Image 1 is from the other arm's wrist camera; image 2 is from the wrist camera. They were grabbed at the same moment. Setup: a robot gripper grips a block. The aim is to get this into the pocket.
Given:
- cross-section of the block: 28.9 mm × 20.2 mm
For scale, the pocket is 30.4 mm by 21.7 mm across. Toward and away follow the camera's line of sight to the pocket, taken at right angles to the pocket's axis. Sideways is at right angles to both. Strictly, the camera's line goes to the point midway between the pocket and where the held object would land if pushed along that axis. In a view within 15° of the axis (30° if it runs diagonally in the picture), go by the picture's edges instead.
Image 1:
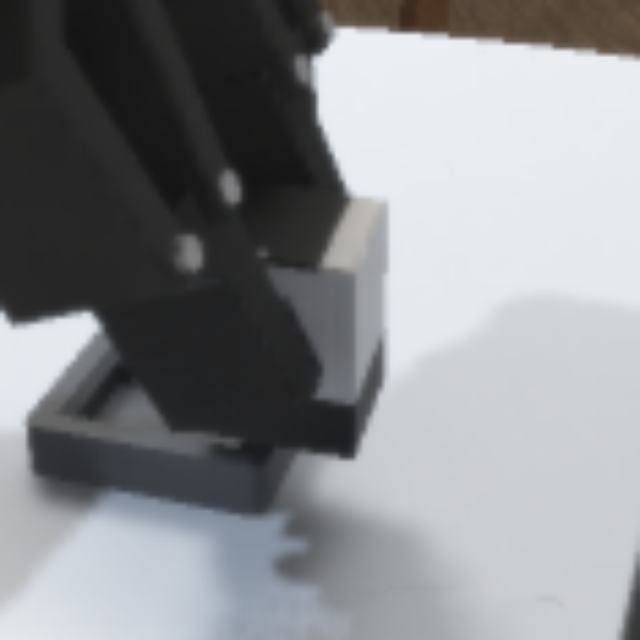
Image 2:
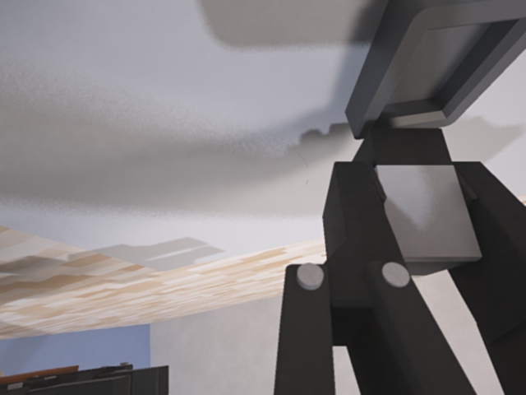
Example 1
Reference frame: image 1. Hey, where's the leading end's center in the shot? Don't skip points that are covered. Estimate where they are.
x=284, y=406
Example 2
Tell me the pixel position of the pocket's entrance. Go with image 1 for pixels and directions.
x=175, y=392
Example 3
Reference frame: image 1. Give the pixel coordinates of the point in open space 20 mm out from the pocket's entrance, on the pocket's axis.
x=172, y=292
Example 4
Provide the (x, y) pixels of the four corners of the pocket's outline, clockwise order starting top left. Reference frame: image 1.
x=119, y=349, x=275, y=375, x=237, y=439, x=71, y=410
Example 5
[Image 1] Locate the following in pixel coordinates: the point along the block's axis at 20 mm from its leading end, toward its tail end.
x=280, y=312
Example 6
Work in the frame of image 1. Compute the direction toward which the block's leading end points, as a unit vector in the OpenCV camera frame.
[0.02, 0.62, 0.78]
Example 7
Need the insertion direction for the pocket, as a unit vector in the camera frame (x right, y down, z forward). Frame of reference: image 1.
[-0.04, 0.74, 0.67]
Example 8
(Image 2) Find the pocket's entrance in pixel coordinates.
x=439, y=83
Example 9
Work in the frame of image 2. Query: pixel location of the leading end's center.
x=385, y=154
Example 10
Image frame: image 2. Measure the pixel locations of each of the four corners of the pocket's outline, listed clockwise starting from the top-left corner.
x=431, y=36, x=524, y=24, x=444, y=115, x=378, y=125
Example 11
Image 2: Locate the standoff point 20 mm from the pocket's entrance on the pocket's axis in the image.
x=474, y=146
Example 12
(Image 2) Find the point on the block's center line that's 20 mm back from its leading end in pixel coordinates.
x=396, y=211
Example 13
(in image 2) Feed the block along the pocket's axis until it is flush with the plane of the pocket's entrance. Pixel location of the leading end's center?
x=378, y=137
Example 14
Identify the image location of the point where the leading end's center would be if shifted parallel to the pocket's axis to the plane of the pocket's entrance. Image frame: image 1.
x=283, y=438
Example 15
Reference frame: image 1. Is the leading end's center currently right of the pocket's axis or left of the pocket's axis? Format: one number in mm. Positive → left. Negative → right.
-19
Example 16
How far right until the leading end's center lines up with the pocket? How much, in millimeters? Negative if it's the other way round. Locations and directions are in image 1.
-19
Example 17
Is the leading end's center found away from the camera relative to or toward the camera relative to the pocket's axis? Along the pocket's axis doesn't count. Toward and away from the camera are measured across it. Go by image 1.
toward
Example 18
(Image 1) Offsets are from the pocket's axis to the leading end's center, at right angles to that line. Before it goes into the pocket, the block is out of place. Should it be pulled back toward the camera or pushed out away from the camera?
Pushed out
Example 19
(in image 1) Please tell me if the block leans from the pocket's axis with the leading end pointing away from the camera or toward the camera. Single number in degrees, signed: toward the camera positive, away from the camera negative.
-9
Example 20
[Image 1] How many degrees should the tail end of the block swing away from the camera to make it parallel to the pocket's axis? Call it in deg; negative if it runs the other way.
9
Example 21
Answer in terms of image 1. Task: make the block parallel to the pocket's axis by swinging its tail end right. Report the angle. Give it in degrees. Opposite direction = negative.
4
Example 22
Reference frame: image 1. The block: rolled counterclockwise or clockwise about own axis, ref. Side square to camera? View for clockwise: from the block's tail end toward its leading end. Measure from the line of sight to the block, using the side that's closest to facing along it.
clockwise
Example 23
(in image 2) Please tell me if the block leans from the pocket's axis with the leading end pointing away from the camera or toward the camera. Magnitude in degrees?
6° away
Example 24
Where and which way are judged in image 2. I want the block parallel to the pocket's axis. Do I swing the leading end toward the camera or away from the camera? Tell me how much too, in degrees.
6° toward
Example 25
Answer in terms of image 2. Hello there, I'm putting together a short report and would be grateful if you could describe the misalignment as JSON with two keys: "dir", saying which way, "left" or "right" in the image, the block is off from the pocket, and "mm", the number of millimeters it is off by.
{"dir": "left", "mm": 20}
